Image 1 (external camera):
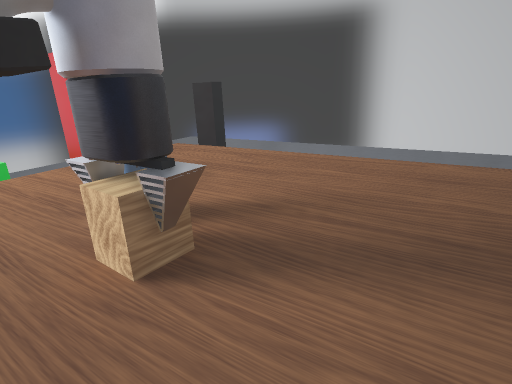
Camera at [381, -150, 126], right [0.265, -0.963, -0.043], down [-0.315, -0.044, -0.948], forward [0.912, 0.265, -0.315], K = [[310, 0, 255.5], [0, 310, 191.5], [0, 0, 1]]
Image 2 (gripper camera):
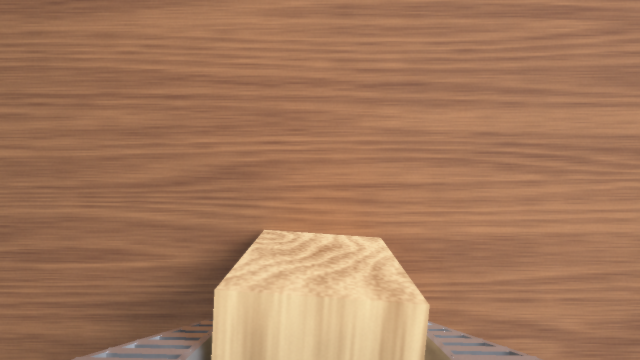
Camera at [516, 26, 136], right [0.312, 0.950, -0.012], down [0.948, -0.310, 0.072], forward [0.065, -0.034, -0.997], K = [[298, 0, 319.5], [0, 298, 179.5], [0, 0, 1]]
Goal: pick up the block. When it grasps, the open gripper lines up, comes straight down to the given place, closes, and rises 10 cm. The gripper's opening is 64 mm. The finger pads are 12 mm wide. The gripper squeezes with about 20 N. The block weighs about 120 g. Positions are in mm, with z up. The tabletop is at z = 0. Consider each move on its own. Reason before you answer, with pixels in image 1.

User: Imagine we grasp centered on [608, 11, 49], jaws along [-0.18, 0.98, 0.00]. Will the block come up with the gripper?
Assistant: Open fingertips: [117, 186] and [187, 185]
Their height above the table: 49 mm
Way in: clear.
The fingers overlap it by 15 mm from their tips.
They meet a corner or a slope.
That's too steep for friction to hold.
Answer: No.

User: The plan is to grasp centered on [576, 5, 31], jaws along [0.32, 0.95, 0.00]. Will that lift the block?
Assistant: Open fingertips: [116, 212] and [166, 227]
Their height above the table: 31 mm
Way in: clear.
The fingers overlap it by 33 mm from their tips.
Width at the pads: 54 mm
Once gripped, the pads press on it head-on.
Weight: about 120 g
Center of mass: [140, 218], 1 mm horizontally from the middle of where it's gripped
The pads can hold that.
Answer: Yes.
